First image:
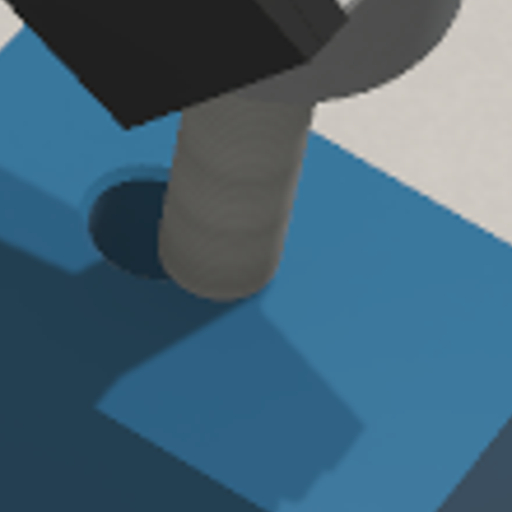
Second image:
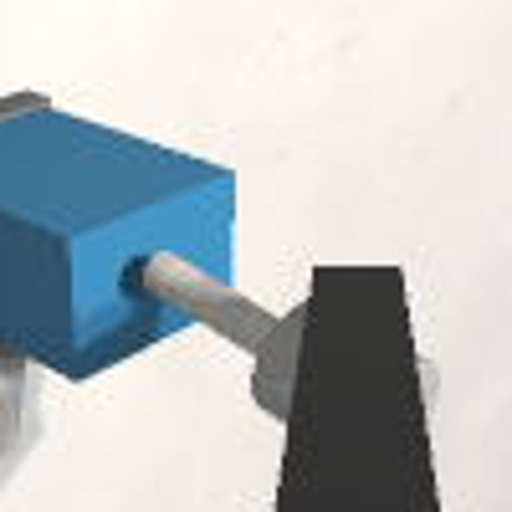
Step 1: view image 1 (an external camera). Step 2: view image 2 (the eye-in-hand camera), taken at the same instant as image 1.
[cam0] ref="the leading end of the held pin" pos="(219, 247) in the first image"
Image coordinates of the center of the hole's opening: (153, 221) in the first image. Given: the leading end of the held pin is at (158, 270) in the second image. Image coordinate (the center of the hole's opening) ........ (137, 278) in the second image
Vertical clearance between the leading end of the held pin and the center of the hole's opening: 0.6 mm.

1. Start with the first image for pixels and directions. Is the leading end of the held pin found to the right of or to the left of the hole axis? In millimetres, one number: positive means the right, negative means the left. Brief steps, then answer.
Tip at (219, 247), hole at (153, 221)
Gap along the axis ≈ 0.6 mm
Pushed straight in, it lands at (217, 255)
Its miss has a component of 70.0 px to the right
Scale that way ≈ 22.41 px/mm
Offset = 70.0 / 22.41 = 3.1 mm
Final answer: +3.1

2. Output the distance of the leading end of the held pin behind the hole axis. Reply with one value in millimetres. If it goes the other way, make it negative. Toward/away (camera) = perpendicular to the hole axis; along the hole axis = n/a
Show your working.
The first image: tip at (219, 247), hole at (153, 221)
The second image: tip at (158, 270), hole at (137, 278)
Let g be the gap along the axis, d the offset away from the first image's camera, and s the offset to the right in the first image
s ≈ 3.1 mm
In the first image it looks -0.4 mm out along the axis: 0.66 g + 0.75 d - 0.01 s = -0.4
In the second image it looks 2.1 mm out along the axis: 0.76 g - 0.54 d + 0.36 s = 2.1
Solving: g = 0.6 mm, d = -1.0 mm
Final answer: -1.0

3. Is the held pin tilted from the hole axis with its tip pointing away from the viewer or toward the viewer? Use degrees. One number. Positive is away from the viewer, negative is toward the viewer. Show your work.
If it were straight, the held pin would be seen about 41° from end-on
It's seen about 33° from end-on
Its tail end leans 41 - 33 = 8° toward the viewer, so its tip points away from the viewer
Final answer: +8

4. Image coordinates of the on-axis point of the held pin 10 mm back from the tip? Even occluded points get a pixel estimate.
(245, 123)

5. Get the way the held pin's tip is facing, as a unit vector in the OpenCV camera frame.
[-0.01, 0.50, 0.87]

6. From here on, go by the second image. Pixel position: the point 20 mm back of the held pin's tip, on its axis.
(275, 342)

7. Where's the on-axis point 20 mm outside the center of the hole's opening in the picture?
(254, 331)

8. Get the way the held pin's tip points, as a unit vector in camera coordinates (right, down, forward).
[-0.78, -0.49, 0.40]

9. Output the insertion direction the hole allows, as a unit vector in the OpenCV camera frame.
[-0.79, -0.36, 0.49]

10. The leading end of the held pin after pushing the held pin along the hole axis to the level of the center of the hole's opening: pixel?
(155, 269)

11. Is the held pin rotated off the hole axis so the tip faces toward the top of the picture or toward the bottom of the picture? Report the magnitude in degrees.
up, 7°

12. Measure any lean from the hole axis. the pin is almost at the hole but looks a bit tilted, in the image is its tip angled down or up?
its tip is angled up.
